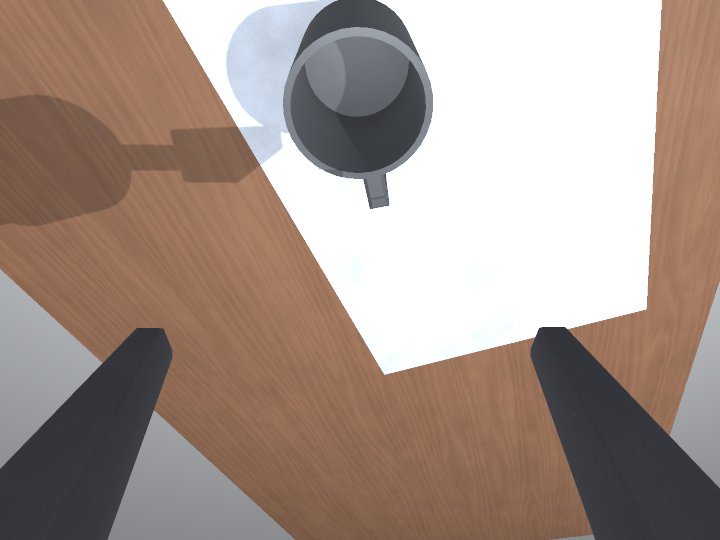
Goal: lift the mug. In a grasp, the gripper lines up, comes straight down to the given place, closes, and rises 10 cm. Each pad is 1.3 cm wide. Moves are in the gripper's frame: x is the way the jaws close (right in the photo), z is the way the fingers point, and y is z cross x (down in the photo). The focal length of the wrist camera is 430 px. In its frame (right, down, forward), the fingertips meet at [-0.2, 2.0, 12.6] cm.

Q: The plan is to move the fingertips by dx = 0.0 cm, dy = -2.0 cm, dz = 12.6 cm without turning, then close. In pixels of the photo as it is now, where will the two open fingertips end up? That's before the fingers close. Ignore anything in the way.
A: [242, 113] and [461, 114]

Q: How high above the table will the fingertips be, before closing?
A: 8.1 cm

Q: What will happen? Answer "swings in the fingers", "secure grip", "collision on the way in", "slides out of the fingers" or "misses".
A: secure grip

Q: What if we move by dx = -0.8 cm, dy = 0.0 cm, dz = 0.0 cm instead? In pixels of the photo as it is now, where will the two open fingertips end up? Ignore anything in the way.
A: [141, 340] and [508, 339]

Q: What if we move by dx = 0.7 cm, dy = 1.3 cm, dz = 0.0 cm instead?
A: [202, 368] and [545, 366]

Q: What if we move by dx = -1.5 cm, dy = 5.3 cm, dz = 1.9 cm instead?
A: [181, 389] and [446, 388]

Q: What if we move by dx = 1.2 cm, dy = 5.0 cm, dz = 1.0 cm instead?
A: [243, 407] and [521, 406]

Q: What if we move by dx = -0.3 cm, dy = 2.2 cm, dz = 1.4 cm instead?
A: [191, 349] and [497, 348]
